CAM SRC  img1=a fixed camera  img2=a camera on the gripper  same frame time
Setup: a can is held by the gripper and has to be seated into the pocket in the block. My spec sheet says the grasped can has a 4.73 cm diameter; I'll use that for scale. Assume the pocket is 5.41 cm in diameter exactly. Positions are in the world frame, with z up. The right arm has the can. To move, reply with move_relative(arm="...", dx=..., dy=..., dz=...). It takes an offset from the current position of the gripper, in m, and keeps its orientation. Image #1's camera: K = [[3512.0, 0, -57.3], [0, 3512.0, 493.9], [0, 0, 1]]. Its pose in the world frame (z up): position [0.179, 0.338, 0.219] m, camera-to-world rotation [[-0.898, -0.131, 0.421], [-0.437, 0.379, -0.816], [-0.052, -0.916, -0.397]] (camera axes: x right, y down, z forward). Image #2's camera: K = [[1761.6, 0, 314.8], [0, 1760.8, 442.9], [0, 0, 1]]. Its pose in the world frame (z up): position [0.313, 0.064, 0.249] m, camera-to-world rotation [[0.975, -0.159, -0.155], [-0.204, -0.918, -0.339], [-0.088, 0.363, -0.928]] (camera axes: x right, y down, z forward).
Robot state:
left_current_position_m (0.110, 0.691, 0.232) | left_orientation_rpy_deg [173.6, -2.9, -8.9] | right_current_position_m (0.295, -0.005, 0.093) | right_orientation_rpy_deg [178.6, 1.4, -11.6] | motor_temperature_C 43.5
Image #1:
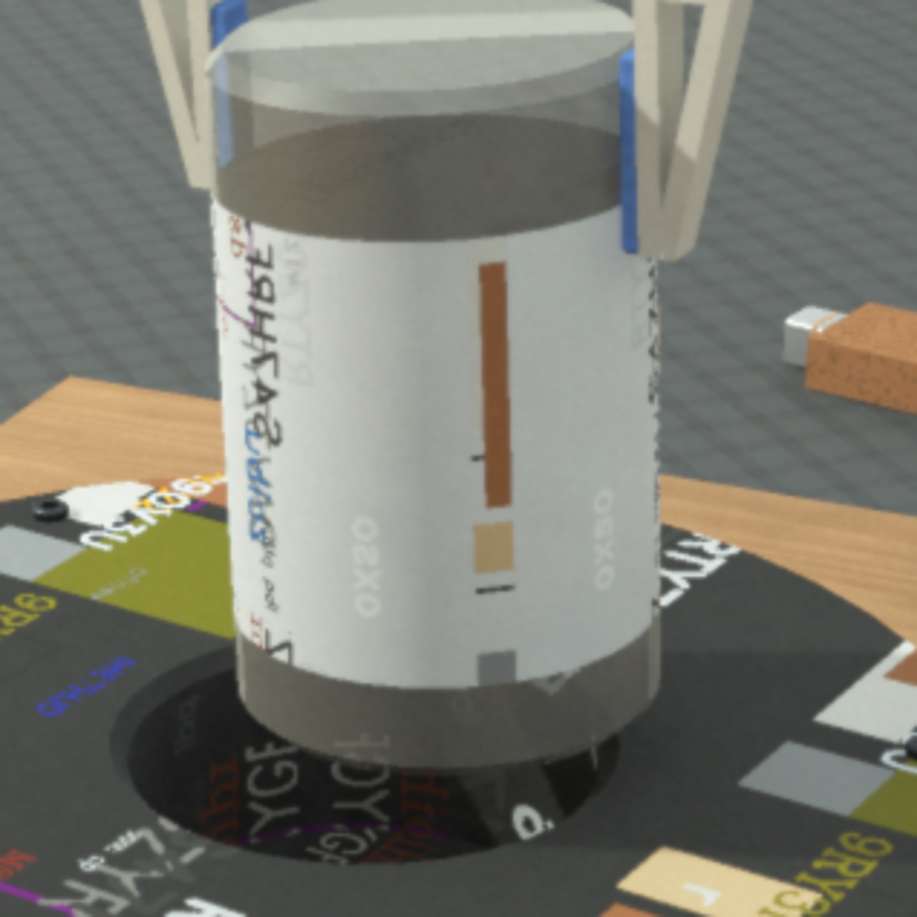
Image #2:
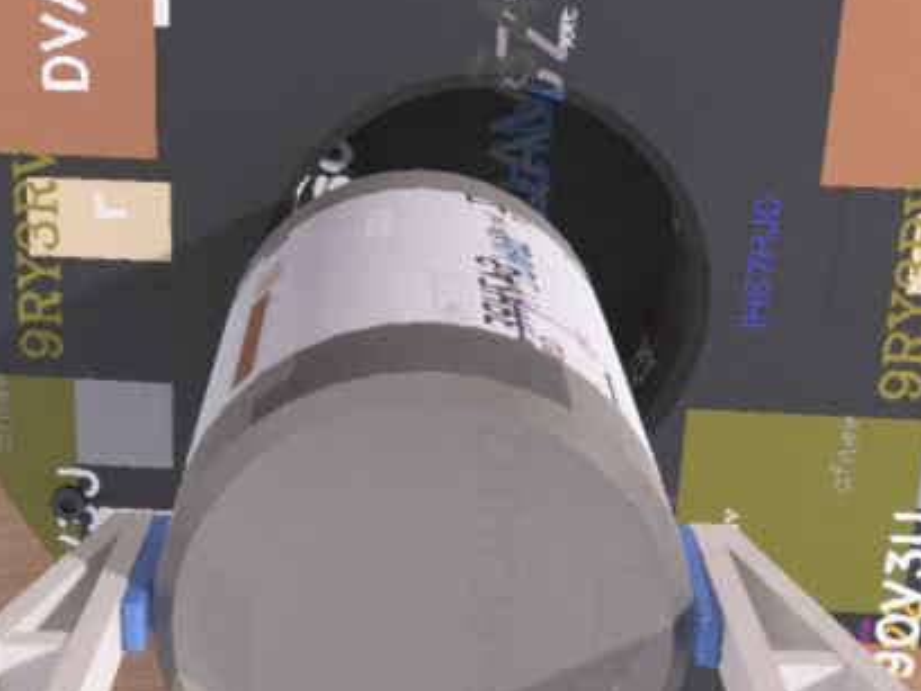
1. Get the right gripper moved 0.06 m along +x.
move_relative(arm="right", dx=0.060, dy=0.000, dz=0.000)
